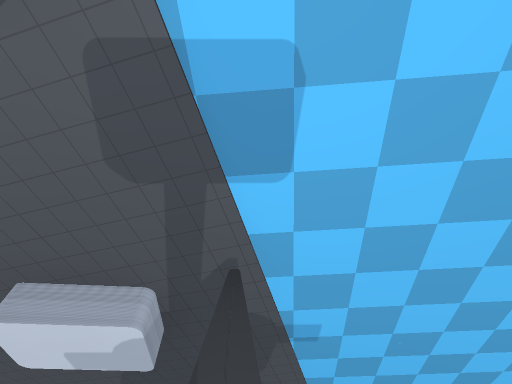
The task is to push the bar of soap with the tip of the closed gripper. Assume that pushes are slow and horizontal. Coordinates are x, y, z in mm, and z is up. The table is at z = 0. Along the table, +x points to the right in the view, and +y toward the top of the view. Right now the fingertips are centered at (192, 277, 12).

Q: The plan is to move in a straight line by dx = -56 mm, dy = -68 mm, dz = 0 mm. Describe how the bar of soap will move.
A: It slides, and turns clockwise by about 15° (seen from above).
